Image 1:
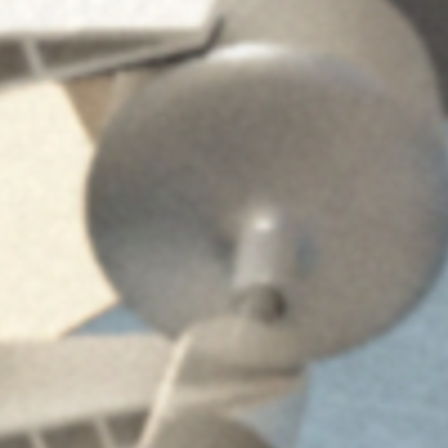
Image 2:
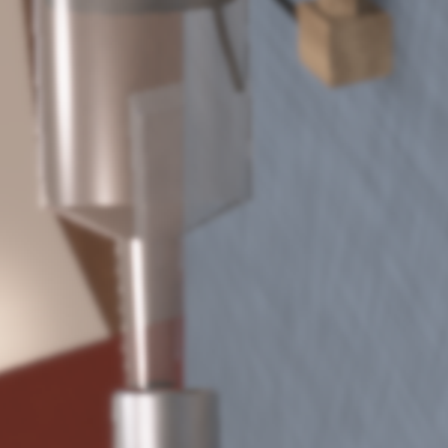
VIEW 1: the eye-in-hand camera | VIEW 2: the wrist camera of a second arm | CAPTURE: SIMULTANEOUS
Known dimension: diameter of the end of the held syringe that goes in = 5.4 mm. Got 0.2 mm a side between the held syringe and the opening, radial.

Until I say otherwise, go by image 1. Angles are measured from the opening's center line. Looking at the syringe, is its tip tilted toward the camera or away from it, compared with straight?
toward
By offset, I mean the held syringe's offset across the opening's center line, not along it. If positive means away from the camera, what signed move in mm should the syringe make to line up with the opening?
+1.1 mm
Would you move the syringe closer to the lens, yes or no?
No
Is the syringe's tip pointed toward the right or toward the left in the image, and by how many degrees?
Toward the right, 8.4°
